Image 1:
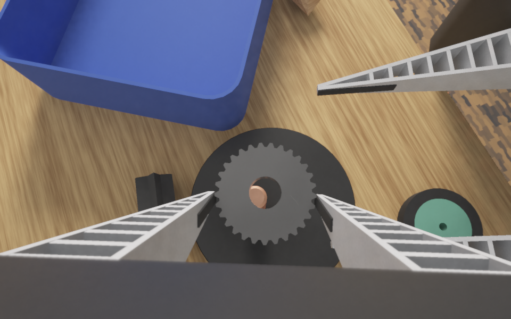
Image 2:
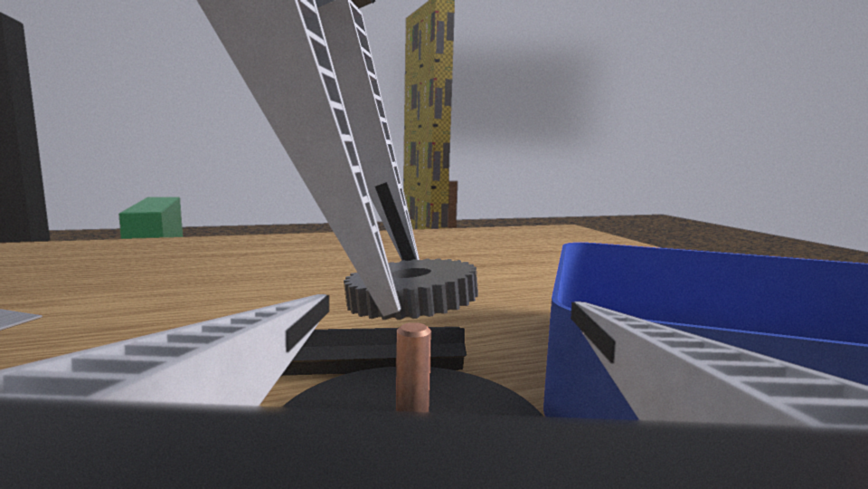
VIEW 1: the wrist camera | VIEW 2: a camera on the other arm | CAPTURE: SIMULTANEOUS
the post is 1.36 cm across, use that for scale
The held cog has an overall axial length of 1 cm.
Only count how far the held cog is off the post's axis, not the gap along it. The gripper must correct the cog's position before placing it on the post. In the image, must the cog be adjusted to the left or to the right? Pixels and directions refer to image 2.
To the right
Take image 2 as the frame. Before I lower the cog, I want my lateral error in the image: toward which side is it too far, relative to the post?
The left.
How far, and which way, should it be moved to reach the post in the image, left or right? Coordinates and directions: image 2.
0.7 mm right
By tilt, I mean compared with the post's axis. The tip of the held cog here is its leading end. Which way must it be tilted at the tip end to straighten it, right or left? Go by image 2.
left
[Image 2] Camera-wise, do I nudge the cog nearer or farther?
farther
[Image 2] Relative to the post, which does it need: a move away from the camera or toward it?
away
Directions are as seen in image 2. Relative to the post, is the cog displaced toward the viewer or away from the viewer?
Toward the viewer
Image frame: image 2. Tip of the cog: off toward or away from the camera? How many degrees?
Toward, 2°
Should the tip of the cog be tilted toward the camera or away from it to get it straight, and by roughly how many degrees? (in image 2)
Away from the camera, 2°
